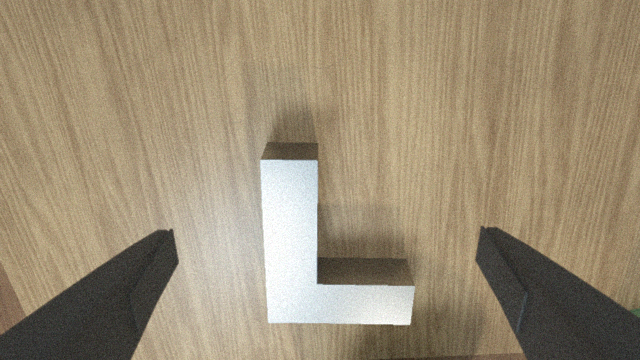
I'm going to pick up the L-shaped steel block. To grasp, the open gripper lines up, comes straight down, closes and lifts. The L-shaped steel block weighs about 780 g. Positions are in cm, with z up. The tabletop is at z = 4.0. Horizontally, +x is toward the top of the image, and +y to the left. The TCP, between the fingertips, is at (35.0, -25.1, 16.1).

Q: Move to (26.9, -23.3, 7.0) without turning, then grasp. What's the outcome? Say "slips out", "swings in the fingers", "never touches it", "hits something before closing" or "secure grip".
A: never touches it

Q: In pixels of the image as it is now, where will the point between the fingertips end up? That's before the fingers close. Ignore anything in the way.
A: (287, 280)
